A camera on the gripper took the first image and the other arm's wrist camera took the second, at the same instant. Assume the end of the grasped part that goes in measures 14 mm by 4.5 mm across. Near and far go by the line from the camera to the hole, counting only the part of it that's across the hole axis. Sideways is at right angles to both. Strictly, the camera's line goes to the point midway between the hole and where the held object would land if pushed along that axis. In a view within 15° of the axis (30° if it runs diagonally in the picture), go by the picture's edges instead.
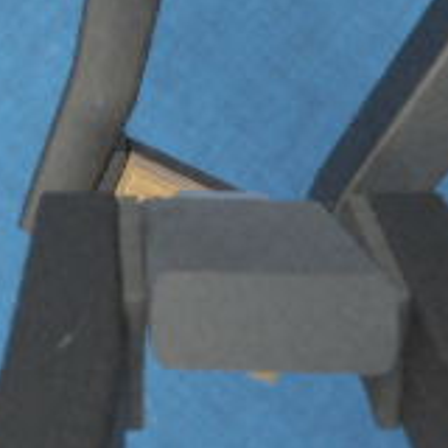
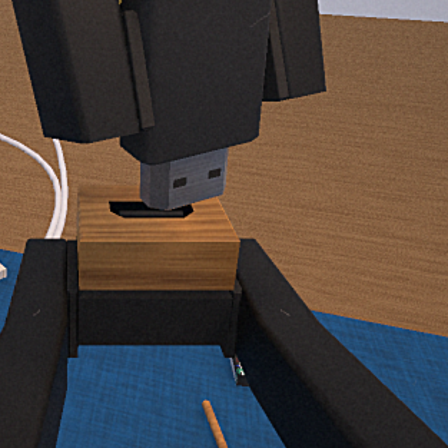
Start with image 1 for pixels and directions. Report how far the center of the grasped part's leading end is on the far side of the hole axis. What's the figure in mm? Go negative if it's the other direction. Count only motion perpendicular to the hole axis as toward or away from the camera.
-8.7

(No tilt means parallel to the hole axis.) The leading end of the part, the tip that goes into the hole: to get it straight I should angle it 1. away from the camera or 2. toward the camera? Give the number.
1

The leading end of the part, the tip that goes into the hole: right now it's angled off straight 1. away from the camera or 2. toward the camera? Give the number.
2

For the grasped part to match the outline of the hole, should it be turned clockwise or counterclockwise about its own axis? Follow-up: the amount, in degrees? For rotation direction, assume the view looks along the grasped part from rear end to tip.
Clockwise, 23 deg

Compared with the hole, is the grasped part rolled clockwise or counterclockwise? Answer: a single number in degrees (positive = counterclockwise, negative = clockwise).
23
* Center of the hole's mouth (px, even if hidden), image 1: (203, 275)
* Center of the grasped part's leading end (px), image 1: (218, 210)
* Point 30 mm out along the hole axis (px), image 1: (241, 379)
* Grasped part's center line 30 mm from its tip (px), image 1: (269, 313)
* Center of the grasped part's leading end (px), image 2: (186, 196)
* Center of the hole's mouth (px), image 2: (151, 209)
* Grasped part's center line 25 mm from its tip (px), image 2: (195, 37)
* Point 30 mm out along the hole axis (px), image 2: (162, 46)
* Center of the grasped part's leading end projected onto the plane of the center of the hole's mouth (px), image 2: (182, 244)
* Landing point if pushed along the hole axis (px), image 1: (209, 192)
